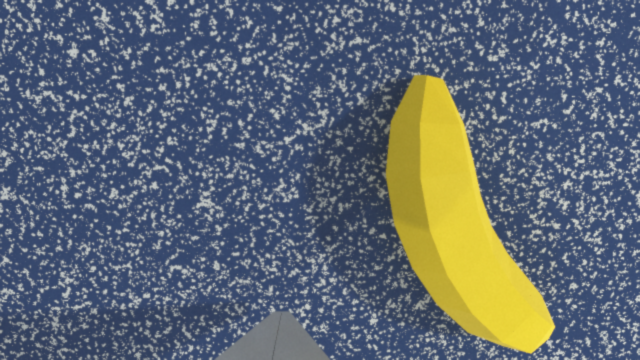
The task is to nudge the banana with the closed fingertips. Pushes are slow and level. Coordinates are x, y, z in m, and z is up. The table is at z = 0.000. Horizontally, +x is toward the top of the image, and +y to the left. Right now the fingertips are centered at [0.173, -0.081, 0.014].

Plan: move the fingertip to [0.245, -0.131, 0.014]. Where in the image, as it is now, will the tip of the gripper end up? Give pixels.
[412, 141]

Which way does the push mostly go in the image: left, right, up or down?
up

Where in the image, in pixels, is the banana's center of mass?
[461, 240]

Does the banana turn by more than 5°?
Yes.
